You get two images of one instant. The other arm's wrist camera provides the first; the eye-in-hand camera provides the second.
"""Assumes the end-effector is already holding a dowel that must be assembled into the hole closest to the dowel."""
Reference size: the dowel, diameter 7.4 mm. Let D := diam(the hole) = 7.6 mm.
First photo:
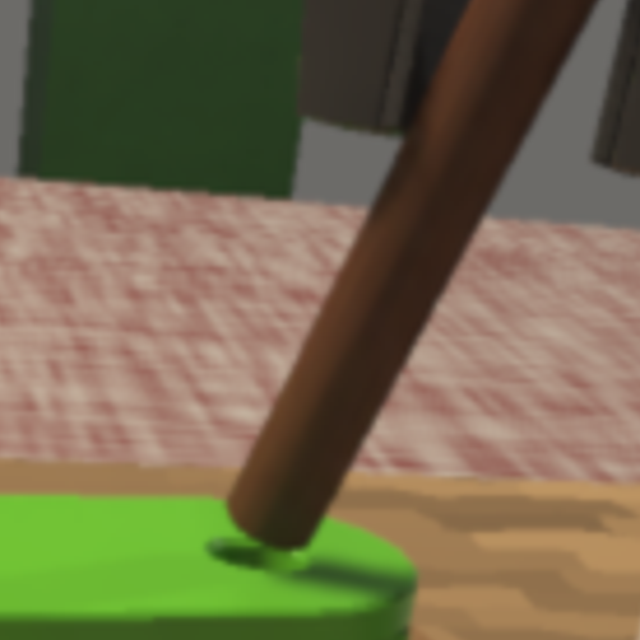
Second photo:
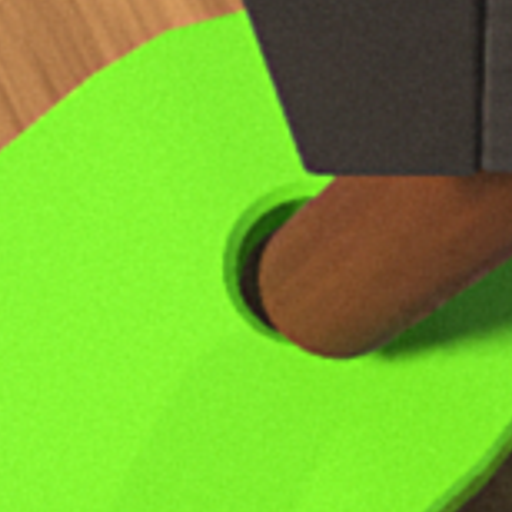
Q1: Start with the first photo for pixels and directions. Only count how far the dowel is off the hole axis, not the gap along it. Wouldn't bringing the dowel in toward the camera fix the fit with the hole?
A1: No
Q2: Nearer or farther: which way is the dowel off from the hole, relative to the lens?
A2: Nearer
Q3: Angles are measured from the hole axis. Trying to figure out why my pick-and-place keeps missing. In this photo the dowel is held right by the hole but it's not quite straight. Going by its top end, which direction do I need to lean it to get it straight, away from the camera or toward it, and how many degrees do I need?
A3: Away from the camera, 13°
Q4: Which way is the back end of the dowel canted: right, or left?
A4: It's canted right.
